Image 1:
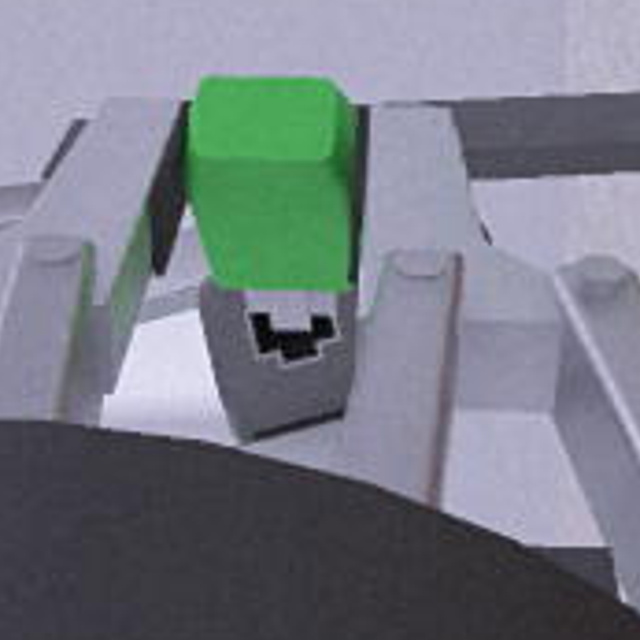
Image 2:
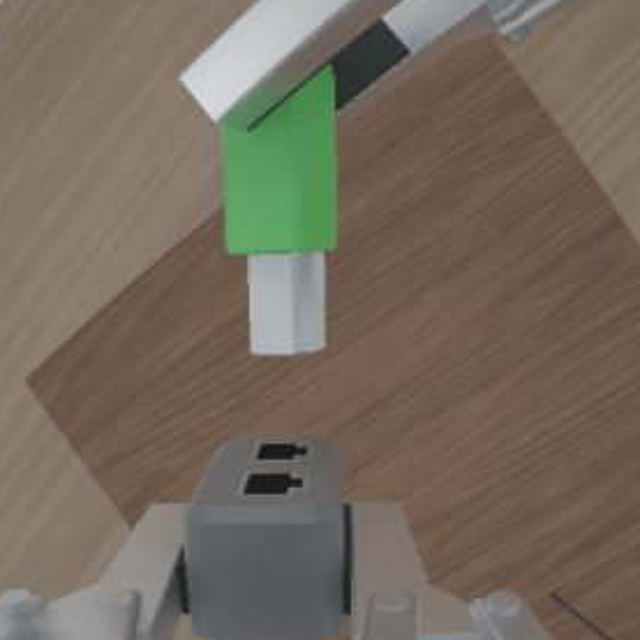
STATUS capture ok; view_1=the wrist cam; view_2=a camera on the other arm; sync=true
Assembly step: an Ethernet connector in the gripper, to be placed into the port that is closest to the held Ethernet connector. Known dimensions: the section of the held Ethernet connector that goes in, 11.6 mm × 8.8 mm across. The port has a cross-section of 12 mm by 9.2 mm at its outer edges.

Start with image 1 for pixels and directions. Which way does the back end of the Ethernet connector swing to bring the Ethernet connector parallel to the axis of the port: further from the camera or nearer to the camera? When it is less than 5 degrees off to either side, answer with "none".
none
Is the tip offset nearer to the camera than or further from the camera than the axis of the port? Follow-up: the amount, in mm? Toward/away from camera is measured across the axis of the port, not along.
3.1 mm nearer
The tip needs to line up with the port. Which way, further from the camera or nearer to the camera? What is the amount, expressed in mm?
3.1 mm further
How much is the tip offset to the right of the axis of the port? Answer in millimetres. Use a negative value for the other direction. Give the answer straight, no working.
0.8
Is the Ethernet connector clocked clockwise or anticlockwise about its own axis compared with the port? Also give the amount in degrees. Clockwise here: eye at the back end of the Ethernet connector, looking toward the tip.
16.9 degrees clockwise
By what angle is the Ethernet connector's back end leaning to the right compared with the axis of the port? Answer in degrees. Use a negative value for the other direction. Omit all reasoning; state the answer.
-1.1
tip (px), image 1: x=294, y=291
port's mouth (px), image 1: x=292, y=325
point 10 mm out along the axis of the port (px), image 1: x=289, y=301
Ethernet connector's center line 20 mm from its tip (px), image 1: x=283, y=230
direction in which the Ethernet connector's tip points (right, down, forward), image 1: [0.01, 0.44, 0.90]
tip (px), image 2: x=285, y=349
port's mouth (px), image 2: x=267, y=483
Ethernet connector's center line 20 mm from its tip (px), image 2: x=283, y=218
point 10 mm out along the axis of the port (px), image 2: x=266, y=421
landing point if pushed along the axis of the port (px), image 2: x=288, y=482
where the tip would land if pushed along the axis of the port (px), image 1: x=300, y=343
